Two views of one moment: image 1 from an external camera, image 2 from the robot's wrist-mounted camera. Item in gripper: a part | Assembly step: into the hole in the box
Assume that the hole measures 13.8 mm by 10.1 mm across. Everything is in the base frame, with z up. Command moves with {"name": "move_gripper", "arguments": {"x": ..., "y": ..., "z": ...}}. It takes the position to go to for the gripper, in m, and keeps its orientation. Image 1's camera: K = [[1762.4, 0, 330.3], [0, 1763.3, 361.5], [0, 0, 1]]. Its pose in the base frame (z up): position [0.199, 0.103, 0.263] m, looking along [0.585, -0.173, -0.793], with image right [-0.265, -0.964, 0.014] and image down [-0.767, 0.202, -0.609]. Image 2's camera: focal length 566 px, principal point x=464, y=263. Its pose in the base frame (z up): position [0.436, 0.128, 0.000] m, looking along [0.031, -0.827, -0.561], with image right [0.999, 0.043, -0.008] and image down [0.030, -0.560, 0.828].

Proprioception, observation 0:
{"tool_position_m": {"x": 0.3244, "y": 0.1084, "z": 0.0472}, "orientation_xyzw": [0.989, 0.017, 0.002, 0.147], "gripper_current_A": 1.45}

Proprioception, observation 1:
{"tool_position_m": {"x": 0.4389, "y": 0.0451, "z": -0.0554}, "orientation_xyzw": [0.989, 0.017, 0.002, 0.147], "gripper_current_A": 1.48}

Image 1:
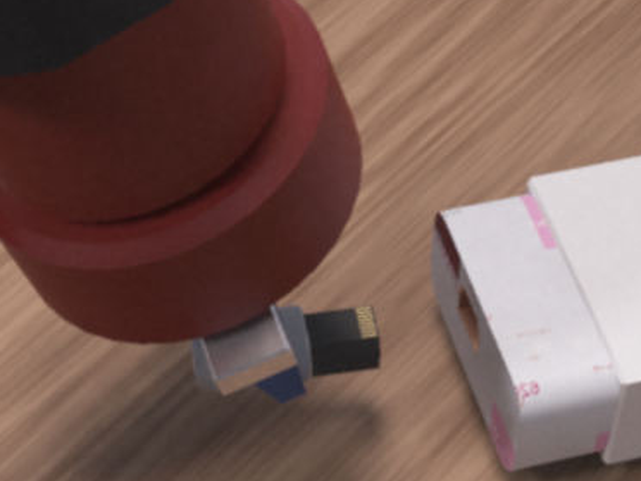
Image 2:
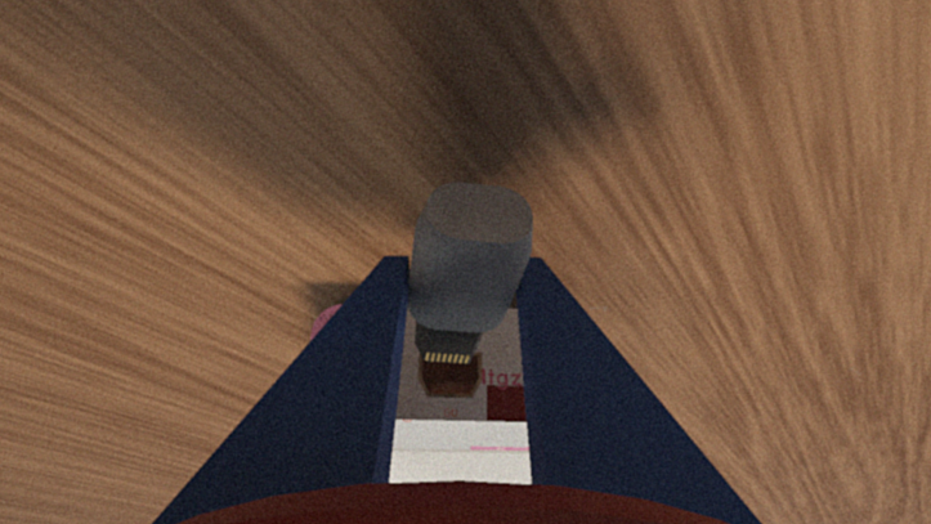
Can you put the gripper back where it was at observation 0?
{"name": "move_gripper", "arguments": {"x": 0.3244, "y": 0.1084, "z": 0.0472}}
